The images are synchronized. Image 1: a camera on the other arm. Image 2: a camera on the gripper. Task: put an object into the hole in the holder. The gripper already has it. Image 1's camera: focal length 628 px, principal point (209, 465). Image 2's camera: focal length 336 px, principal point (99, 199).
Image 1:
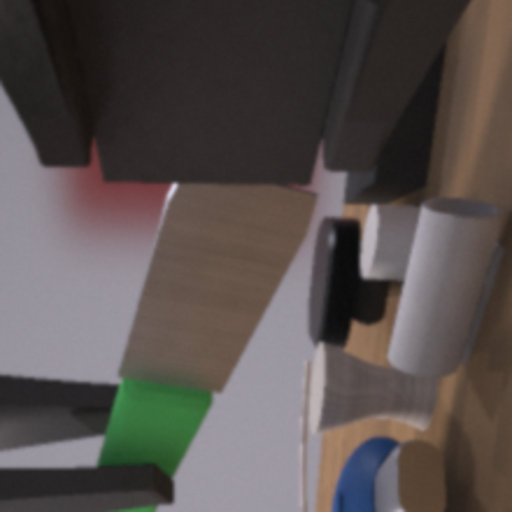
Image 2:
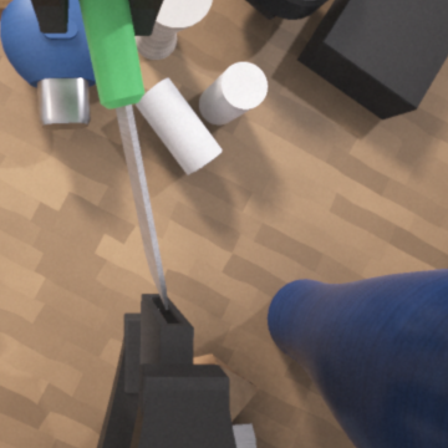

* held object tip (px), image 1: (254, 178)
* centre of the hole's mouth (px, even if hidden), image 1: (207, 163)
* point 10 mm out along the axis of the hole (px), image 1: (207, 203)
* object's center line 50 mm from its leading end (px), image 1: (181, 357)
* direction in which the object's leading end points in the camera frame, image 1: [0.29, -0.48, -0.83]
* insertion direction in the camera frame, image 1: [0.01, -0.27, -0.96]
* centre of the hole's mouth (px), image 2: (163, 307)
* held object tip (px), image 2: (158, 289)
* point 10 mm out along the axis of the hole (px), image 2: (163, 274)
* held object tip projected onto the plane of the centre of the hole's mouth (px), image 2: (158, 300)
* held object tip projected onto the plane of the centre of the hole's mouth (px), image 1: (256, 163)
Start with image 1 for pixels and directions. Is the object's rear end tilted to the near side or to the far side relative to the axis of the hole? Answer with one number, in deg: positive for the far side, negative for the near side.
-15
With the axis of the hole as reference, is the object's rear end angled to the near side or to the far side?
near side
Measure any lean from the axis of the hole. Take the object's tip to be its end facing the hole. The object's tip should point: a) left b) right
a
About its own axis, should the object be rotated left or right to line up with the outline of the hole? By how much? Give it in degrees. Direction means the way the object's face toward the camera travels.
0°
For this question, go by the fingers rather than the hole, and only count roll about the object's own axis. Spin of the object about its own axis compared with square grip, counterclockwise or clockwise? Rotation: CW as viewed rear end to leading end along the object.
counterclockwise
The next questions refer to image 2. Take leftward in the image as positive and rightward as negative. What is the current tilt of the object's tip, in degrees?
-10°
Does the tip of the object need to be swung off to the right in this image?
No.
